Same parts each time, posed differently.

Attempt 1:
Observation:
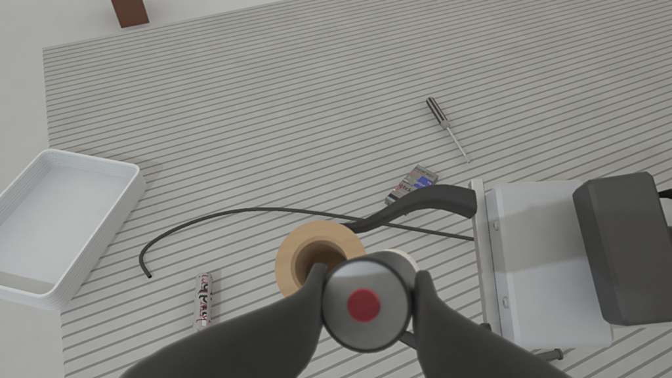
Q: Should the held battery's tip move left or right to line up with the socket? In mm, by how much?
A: 28.6 mm left

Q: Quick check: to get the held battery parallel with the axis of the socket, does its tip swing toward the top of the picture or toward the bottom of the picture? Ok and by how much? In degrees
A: 9.7° down

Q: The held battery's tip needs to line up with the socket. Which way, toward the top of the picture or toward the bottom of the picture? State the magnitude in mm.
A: 6.8 mm up

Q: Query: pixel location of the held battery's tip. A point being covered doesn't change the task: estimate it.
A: (391, 277)

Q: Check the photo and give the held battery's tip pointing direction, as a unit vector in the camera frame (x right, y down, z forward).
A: [0.21, 0.10, 0.97]

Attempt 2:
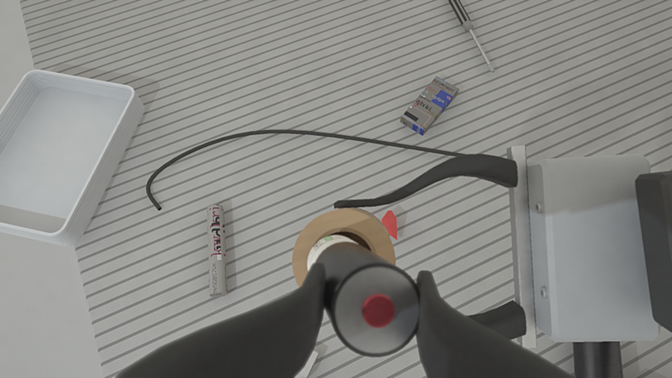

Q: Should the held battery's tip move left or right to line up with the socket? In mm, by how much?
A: 2.5 mm right

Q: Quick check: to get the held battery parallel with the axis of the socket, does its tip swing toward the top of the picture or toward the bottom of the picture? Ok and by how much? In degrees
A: 0.3° down

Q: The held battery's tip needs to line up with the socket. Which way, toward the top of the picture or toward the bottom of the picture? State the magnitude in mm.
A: 0.3 mm down

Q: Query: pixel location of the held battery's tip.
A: (335, 263)

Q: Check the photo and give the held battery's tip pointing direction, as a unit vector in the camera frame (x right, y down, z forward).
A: [-0.13, 0.01, 0.99]

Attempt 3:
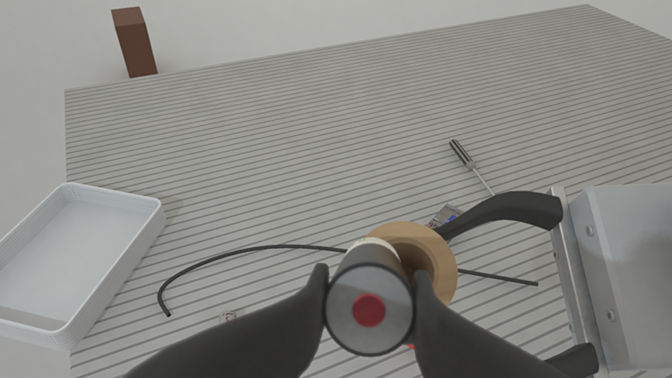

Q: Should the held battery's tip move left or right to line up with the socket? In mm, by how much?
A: 12.4 mm right

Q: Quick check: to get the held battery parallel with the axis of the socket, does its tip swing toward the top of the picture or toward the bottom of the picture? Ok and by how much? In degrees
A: 21.9° down

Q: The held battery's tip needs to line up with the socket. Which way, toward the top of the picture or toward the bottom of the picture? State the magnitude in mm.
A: 1.0 mm down

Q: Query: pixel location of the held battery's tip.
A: (371, 265)

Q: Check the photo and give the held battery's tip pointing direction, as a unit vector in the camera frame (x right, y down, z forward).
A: [0.09, 0.03, 1.00]

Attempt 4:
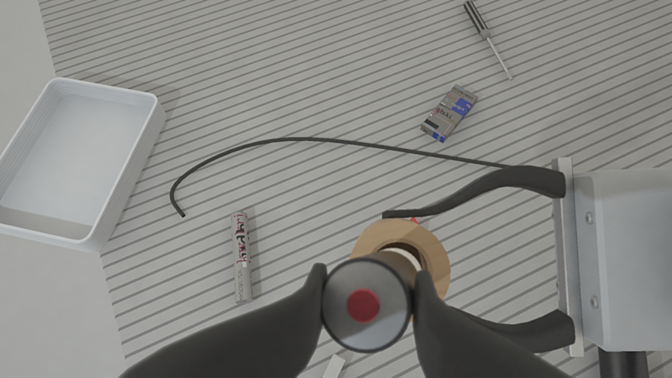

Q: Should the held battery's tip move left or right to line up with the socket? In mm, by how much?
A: 2.4 mm right

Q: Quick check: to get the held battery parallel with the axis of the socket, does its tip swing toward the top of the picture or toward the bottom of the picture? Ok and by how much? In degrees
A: 4.0° up

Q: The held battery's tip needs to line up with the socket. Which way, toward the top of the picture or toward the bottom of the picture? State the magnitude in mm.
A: 0.1 mm up

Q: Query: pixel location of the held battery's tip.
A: (393, 276)

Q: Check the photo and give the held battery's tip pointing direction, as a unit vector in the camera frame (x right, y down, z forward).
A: [0.22, 0.10, 0.97]

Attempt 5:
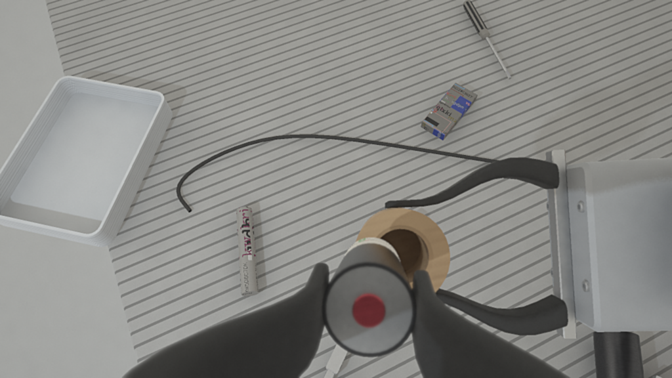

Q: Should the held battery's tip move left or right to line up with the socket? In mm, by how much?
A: 12.3 mm right

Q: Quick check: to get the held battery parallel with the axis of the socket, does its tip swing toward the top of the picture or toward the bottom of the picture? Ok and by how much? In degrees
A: 0.0°

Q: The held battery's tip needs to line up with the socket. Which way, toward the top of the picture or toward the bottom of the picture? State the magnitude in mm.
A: 0.7 mm up

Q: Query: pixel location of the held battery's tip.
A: (371, 265)

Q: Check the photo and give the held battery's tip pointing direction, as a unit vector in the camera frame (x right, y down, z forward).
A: [0.09, 0.03, 1.00]

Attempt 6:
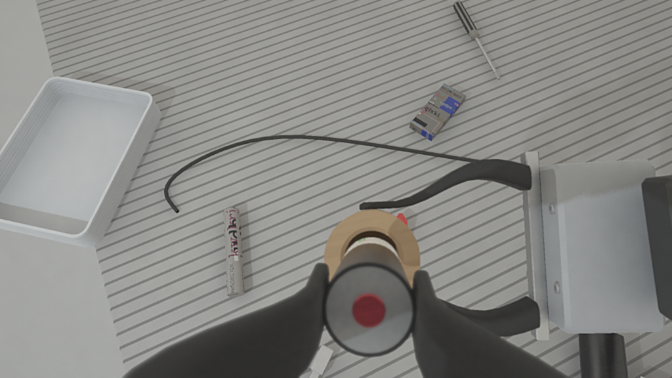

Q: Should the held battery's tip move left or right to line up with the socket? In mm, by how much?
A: 0.0 mm

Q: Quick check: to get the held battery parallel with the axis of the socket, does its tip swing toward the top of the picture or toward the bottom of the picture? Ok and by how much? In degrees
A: 0.0°

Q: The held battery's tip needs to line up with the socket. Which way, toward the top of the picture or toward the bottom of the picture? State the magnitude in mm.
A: 0.0 mm

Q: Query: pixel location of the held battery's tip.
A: (371, 265)

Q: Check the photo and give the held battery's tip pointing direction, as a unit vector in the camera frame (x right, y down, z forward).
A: [0.09, 0.03, 1.00]

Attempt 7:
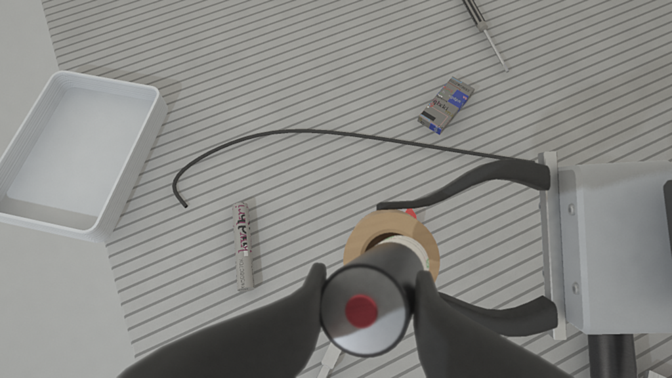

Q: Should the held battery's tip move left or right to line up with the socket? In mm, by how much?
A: 2.6 mm left

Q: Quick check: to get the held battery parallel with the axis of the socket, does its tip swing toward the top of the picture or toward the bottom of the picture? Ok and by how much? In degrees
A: 0.4° up

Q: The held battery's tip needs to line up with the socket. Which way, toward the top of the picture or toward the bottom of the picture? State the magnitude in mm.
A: 2.1 mm down

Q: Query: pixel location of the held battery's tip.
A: (400, 263)

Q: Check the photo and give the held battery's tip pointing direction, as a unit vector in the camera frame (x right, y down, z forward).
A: [0.26, 0.01, 0.97]

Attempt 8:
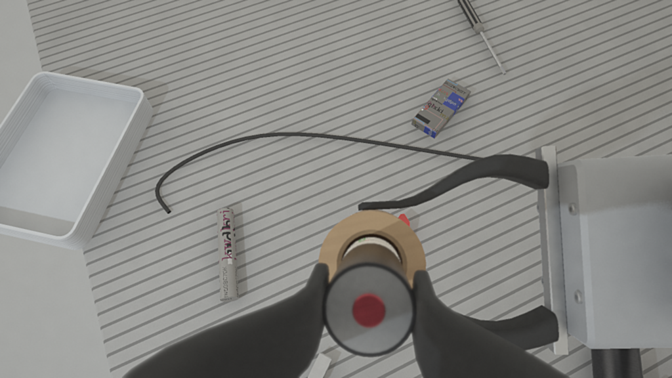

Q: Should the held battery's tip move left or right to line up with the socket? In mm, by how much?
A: 0.1 mm right

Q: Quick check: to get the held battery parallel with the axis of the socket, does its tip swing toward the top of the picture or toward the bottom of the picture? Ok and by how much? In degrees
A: 0.0°

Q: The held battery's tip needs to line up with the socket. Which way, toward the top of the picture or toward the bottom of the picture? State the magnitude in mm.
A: 0.1 mm up

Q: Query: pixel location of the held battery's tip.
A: (371, 265)

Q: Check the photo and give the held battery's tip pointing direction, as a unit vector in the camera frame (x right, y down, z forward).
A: [0.09, 0.03, 1.00]
